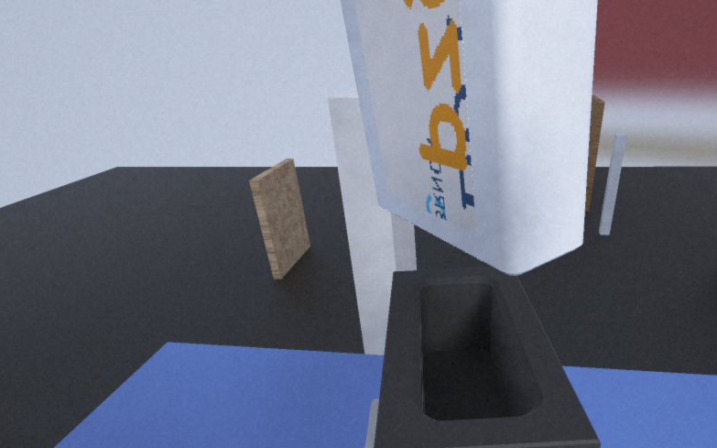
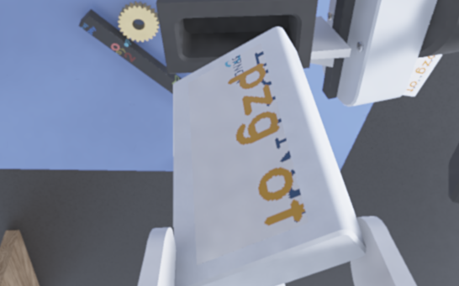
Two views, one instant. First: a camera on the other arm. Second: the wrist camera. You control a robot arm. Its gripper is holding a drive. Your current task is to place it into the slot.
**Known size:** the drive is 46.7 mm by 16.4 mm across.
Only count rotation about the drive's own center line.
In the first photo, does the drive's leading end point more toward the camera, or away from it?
away

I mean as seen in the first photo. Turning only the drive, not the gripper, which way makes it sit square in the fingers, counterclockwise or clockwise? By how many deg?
30° clockwise
